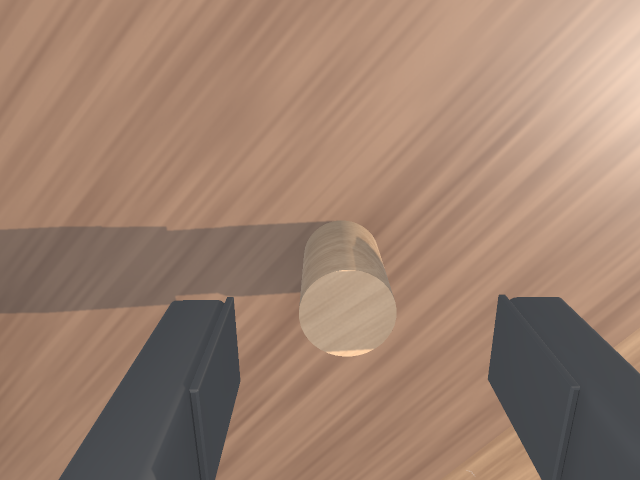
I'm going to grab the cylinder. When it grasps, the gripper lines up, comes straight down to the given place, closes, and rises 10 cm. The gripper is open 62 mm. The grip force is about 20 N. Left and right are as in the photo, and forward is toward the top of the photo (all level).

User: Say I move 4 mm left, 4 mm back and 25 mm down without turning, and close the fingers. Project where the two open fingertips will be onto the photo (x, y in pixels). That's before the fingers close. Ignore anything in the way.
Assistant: [238, 307] and [448, 305]

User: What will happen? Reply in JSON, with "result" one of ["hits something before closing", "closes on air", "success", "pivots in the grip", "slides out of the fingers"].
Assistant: {"result": "success"}

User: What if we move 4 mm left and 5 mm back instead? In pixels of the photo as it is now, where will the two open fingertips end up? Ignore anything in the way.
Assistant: [222, 357] and [473, 355]

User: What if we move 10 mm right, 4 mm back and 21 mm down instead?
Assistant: [284, 312] and [499, 311]

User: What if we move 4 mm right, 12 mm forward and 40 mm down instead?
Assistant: [269, 237] and [466, 235]

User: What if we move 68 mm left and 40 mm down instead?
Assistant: [47, 272] and [238, 270]

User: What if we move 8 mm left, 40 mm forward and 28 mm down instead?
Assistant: [216, 155] and [445, 152]

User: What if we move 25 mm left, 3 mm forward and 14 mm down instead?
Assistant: [153, 304] and [383, 302]

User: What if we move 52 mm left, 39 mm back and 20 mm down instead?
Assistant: [88, 415] and [287, 414]
